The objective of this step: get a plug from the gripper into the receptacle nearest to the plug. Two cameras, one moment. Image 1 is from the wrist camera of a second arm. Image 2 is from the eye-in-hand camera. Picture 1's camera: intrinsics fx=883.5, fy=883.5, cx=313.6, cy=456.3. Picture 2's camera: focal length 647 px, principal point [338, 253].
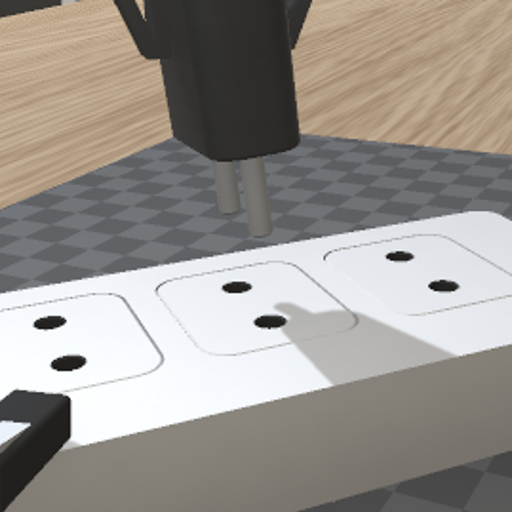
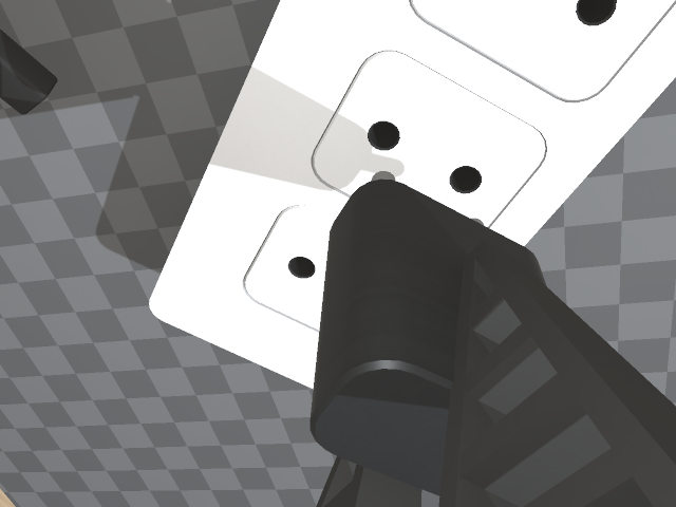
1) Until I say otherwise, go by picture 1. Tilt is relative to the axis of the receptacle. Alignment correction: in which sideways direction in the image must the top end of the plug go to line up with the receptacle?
Right
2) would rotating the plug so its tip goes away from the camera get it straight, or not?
yes
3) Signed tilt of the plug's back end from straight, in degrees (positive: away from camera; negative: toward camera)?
+3.0°
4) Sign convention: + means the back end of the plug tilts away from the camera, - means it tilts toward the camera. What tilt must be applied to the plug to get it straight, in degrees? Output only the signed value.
-3.0
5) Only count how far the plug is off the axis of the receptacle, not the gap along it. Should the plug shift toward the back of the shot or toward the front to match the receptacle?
Toward the front
